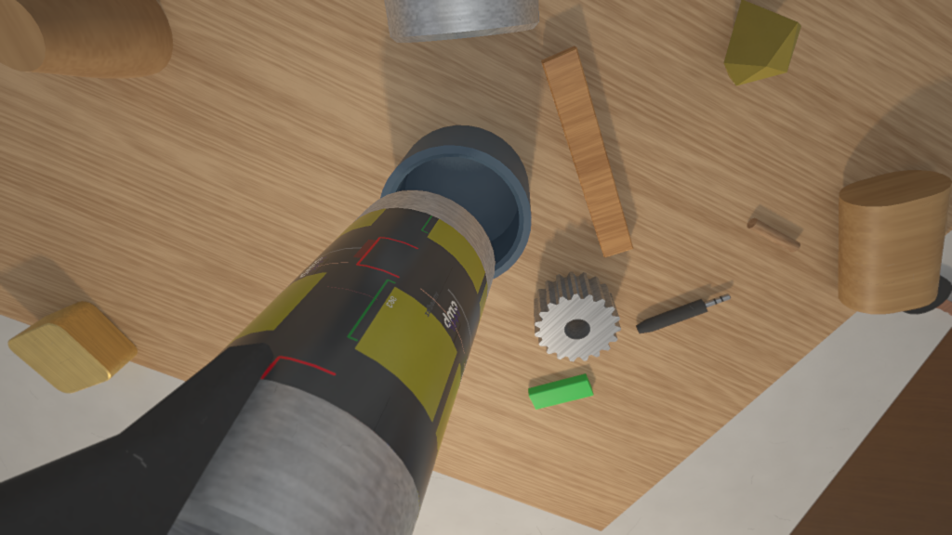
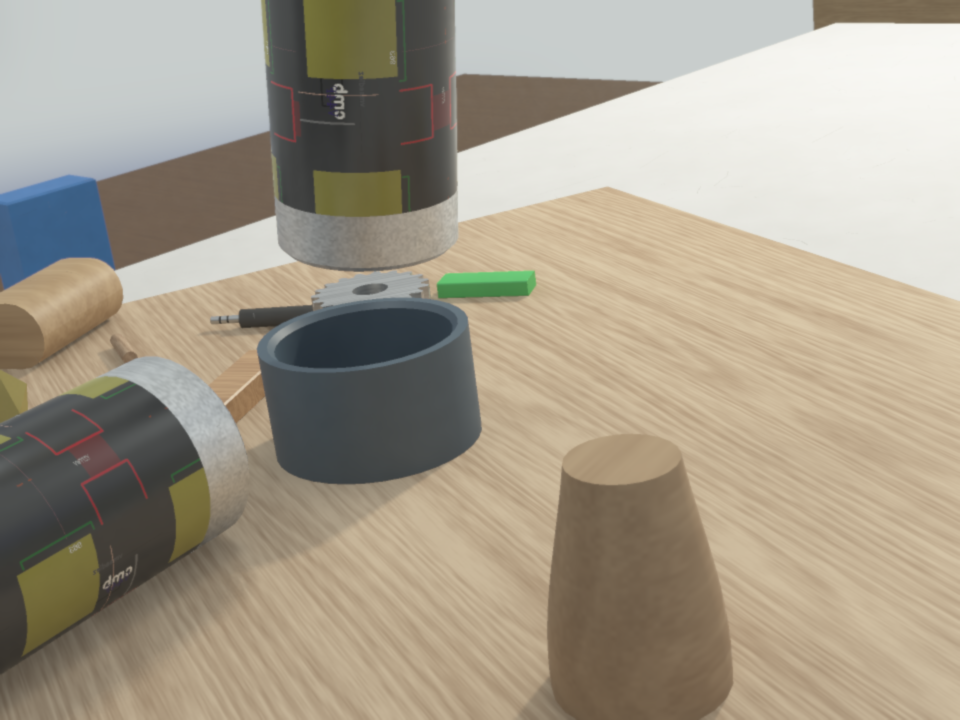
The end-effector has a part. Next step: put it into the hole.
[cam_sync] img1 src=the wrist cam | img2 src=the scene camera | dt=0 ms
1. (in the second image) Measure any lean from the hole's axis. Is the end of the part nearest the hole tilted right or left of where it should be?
left
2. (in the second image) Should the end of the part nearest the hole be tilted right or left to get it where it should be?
right
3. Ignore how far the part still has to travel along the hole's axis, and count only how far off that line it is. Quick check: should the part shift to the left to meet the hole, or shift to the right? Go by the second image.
It should shift to the left.
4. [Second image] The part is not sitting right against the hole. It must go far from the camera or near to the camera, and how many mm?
Far from the camera, by 5 mm.
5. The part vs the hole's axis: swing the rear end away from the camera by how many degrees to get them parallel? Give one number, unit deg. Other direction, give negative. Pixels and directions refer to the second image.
4
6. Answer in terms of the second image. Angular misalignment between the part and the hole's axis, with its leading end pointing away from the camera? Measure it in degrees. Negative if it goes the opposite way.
4
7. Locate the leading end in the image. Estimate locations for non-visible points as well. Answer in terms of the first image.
(424, 256)
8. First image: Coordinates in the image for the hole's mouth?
(454, 222)
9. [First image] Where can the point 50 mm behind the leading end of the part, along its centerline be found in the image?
(375, 336)
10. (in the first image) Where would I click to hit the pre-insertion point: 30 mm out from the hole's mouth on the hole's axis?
(445, 253)
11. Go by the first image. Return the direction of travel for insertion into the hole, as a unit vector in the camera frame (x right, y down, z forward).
[0.08, -0.50, 0.86]
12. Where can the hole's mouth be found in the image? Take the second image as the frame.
(362, 332)
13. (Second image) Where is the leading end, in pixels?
(368, 242)
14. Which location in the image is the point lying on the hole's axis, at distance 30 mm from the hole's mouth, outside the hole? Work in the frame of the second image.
(349, 245)
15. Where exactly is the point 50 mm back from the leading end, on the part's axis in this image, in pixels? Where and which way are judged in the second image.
(362, 87)
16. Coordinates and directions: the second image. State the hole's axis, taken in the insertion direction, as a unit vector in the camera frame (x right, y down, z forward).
[0.12, 0.93, 0.35]
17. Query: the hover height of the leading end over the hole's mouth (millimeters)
32 mm
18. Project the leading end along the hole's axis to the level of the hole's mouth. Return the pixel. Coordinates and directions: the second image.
(382, 334)
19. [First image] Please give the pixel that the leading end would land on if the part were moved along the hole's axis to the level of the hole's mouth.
(436, 223)
